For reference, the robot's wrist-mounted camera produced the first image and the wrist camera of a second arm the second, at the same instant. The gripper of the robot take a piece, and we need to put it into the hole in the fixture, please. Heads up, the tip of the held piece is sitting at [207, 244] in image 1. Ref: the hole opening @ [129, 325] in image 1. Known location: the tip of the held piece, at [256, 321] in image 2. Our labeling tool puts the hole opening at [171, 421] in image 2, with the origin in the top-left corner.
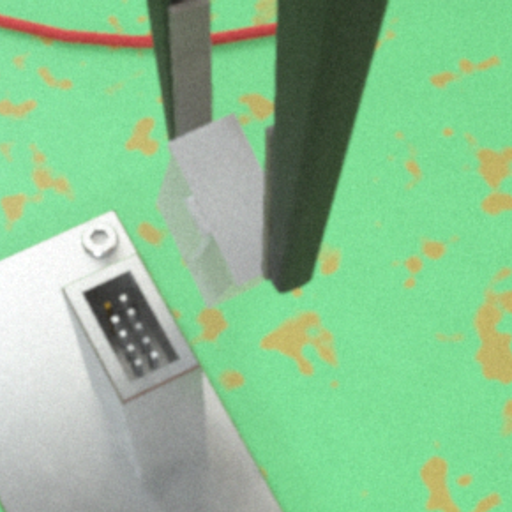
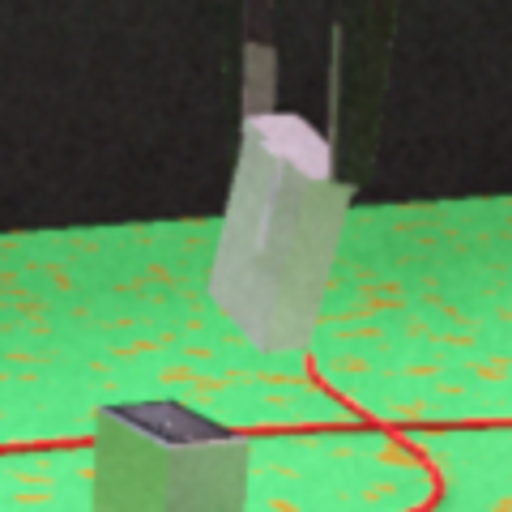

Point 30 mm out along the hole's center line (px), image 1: [107, 215]
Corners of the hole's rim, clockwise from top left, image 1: [81, 292], [130, 269], [179, 358], [129, 383]
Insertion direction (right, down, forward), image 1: [0.00, 0.34, 0.94]
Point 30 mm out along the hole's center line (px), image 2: [183, 202]
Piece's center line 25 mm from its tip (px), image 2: [298, 161]
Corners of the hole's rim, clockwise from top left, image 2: [118, 408], [167, 403], [226, 434], [175, 439]
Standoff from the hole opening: 13 mm
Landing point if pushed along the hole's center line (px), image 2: [251, 413]
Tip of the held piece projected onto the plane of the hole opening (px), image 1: [209, 289]

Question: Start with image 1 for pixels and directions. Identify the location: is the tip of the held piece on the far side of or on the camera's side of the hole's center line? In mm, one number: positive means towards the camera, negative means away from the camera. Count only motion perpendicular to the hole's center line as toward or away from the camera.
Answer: -4

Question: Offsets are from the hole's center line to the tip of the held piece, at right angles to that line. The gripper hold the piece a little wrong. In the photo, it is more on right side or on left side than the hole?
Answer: Right side

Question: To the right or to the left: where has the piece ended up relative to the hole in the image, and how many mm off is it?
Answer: To the right, 12 mm

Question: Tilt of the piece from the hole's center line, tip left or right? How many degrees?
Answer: Left, 6°

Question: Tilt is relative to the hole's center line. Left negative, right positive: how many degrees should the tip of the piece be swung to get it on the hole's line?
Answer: 6°

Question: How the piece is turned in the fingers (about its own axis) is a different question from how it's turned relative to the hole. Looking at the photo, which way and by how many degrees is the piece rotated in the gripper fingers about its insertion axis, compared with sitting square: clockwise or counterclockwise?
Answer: clockwise, 2°

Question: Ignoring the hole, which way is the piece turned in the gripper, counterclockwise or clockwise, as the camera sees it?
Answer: It's turned clockwise in the gripper.

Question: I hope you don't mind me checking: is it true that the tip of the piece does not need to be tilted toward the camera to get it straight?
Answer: No

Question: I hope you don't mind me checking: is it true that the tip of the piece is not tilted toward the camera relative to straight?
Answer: Yes

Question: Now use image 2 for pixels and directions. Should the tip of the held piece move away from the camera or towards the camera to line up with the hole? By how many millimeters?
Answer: Towards, 6 mm

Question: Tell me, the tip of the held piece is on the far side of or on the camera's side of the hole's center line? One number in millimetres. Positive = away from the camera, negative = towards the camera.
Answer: 6
